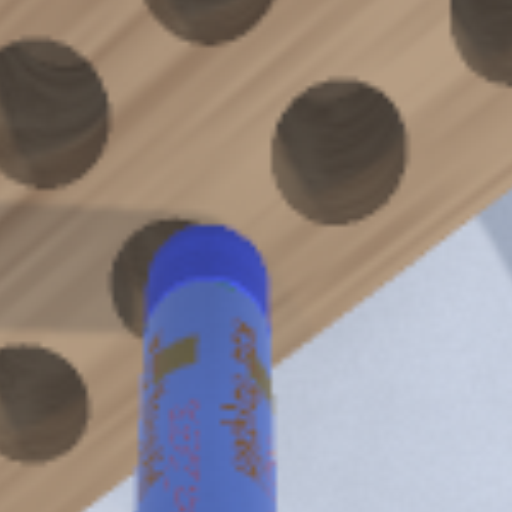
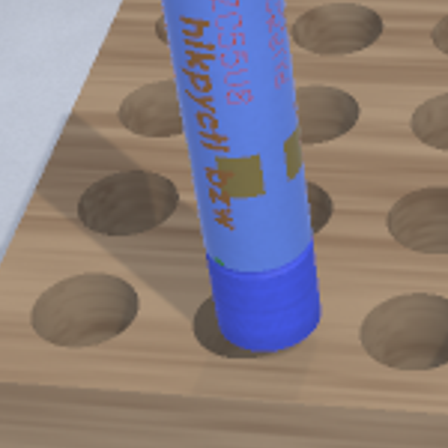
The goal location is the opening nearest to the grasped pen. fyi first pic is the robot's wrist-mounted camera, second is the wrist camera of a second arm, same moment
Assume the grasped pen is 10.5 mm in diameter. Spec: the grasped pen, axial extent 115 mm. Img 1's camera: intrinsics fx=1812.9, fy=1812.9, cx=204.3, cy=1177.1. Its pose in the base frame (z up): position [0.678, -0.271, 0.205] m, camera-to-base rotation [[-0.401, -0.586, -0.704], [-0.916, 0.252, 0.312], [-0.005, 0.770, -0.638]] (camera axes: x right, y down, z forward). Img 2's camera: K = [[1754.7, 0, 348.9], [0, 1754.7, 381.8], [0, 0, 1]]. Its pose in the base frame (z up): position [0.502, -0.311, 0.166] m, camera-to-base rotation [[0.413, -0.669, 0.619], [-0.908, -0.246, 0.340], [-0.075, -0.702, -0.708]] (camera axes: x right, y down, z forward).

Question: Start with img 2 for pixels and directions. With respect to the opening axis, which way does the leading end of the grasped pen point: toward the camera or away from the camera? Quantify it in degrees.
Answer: 0°
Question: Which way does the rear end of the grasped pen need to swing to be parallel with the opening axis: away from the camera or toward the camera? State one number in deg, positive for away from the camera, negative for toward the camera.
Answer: 0
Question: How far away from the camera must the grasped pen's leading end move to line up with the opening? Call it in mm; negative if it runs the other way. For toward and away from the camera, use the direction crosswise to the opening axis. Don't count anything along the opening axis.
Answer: 1.9
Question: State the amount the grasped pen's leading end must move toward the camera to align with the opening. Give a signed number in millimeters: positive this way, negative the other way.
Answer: -1.9
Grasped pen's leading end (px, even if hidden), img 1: (207, 282)
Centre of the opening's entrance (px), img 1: (175, 286)
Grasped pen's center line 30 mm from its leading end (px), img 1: (206, 461)
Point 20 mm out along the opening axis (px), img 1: (171, 400)
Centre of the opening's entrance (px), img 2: (247, 320)
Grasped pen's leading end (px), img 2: (270, 322)
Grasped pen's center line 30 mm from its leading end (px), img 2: (234, 78)
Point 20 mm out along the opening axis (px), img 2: (223, 166)
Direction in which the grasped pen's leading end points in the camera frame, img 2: [0.08, 0.70, 0.71]
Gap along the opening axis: 1.0 mm
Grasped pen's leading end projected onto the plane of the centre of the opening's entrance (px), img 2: (271, 329)
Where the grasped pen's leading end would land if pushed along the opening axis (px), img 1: (207, 276)
